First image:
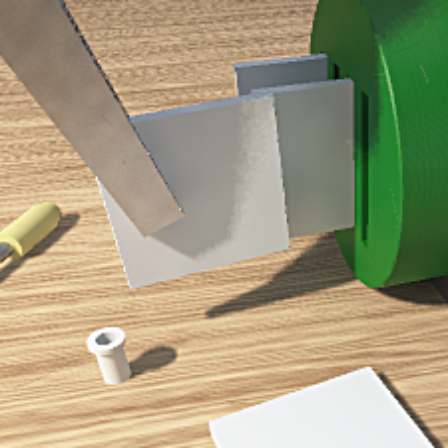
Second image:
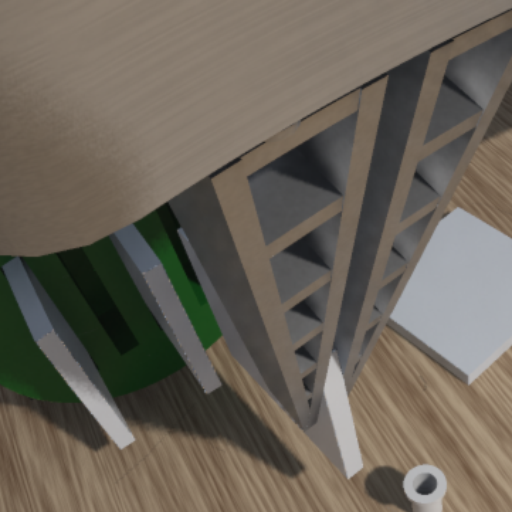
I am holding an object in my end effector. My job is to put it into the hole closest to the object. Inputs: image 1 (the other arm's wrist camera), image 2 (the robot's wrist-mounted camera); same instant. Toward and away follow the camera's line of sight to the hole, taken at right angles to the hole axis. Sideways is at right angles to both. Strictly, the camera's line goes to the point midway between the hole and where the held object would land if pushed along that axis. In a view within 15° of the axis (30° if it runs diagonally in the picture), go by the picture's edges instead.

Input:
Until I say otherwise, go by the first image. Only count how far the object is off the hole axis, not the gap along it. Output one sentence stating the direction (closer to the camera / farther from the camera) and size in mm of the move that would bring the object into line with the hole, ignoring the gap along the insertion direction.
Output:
Move it 1 mm closer to the camera.

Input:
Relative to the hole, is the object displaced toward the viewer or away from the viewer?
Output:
Away from the viewer

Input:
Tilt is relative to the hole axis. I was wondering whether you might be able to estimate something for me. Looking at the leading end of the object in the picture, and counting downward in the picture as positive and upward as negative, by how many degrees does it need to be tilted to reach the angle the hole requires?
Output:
+4°

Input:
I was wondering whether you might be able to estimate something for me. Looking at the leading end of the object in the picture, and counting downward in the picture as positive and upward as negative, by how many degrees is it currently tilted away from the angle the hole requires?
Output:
-4°

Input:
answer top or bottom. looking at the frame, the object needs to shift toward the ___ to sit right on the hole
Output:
bottom

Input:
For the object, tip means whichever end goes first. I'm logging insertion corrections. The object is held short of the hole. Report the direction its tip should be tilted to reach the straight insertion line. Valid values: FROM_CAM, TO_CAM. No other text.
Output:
TO_CAM

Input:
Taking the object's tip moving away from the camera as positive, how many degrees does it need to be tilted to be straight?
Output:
-4°

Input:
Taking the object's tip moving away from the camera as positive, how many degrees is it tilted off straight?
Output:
4°
